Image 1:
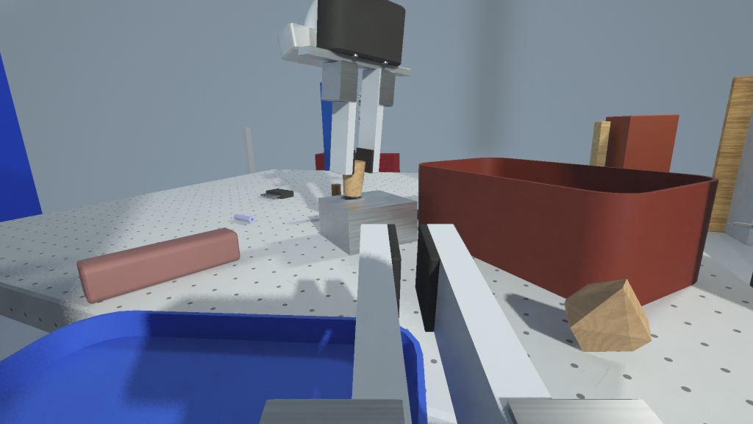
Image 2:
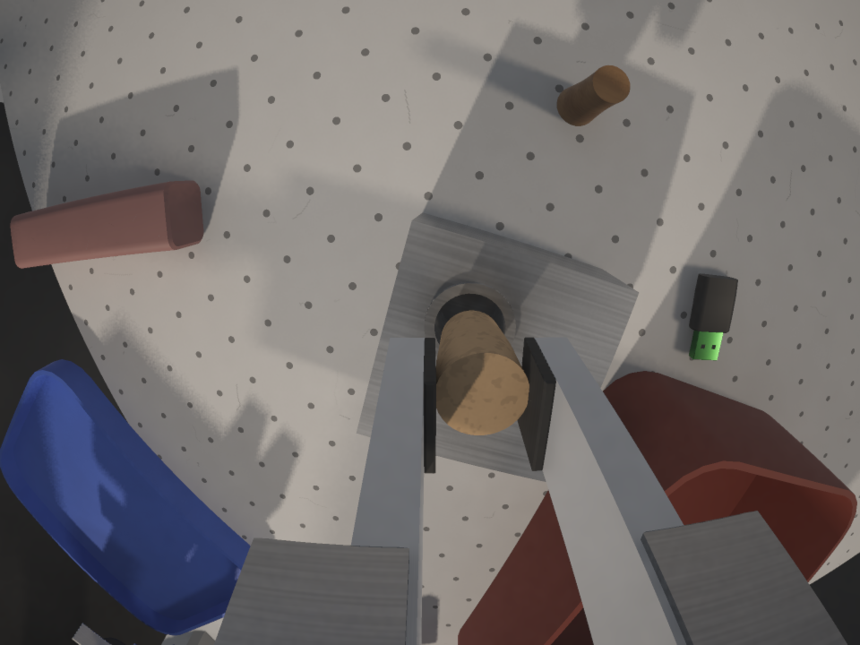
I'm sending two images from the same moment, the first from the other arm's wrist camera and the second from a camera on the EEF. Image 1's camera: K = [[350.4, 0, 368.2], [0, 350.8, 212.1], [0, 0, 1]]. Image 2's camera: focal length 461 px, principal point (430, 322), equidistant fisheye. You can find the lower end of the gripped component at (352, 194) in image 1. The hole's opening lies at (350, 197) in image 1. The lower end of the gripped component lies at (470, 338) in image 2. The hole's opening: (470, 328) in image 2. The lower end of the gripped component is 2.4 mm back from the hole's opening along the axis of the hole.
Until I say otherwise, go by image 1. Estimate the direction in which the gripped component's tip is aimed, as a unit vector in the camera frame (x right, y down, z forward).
[-0.07, 0.96, 0.25]

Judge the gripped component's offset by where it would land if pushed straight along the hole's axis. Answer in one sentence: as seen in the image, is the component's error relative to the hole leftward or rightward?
Its error is rightward.

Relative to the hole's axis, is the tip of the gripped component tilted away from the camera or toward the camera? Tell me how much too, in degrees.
1 deg away

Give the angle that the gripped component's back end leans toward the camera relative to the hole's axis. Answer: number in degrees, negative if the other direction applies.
1

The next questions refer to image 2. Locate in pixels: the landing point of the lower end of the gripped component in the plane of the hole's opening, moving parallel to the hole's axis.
(470, 335)

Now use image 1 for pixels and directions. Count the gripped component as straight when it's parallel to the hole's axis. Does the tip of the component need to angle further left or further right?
Further right

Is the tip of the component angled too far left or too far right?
Too far left

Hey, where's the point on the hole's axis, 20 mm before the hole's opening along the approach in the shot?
(349, 175)

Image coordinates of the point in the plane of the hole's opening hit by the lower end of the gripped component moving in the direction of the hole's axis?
(352, 197)

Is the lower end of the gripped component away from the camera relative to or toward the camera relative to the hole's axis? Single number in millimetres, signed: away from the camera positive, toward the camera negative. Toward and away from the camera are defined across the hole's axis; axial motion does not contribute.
-1.5

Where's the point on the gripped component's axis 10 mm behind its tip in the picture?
(352, 184)

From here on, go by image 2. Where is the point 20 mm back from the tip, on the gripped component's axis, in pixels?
(477, 371)

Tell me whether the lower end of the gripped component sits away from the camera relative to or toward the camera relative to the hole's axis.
Away
